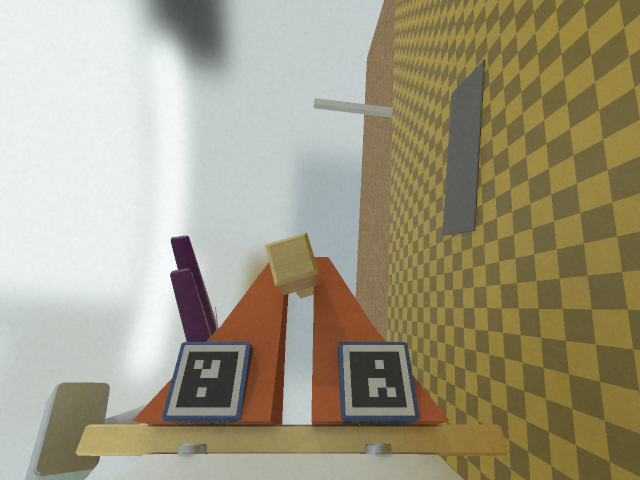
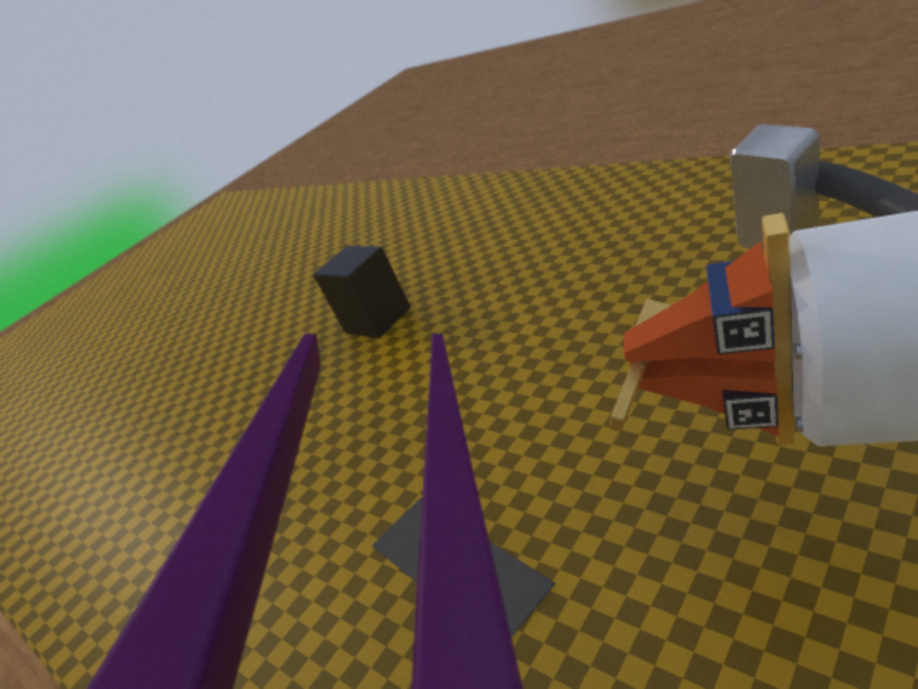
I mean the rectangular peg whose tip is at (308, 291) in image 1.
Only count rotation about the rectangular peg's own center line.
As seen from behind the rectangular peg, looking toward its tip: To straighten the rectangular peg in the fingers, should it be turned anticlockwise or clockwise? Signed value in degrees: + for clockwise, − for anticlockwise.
17
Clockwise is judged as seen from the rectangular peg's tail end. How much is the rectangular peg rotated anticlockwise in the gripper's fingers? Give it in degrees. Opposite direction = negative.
17
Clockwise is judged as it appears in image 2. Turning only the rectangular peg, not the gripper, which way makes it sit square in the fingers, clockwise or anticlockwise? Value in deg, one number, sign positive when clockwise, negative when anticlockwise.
-17
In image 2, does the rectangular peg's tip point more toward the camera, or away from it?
Toward
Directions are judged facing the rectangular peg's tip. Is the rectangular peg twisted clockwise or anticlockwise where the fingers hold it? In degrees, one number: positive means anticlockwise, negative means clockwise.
-17
